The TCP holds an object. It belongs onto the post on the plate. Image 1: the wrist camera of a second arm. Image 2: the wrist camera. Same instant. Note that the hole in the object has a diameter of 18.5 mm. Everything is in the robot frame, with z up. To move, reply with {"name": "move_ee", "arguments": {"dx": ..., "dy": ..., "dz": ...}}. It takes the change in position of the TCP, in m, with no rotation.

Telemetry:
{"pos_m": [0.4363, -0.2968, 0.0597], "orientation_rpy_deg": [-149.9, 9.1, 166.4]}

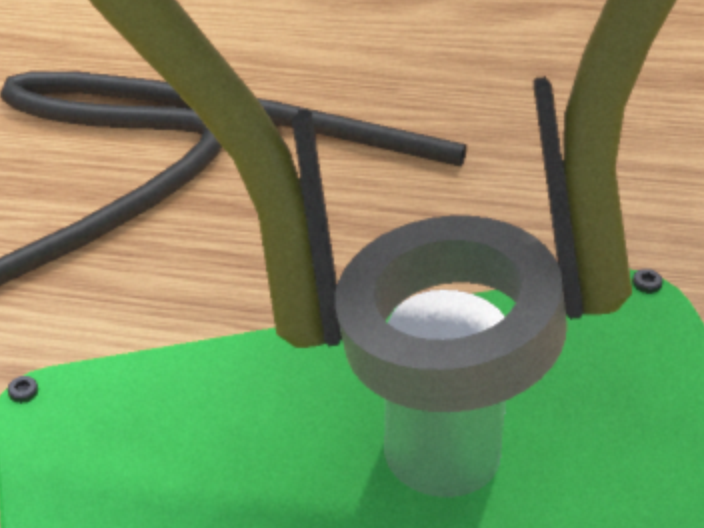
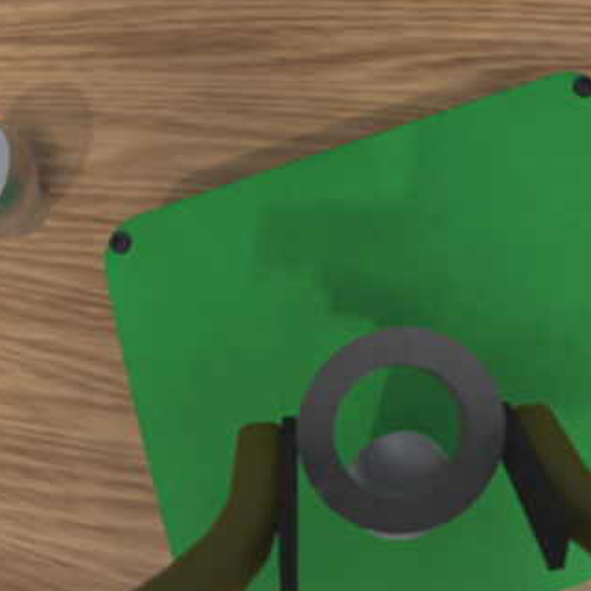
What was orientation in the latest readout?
[-149.9, 9.1, 166.4]
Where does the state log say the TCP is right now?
[0.4363, -0.2968, 0.0597]
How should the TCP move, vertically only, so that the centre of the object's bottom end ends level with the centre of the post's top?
{"name": "move_ee", "arguments": {"dx": 0.0000, "dy": 0.0000, "dz": -0.0097}}
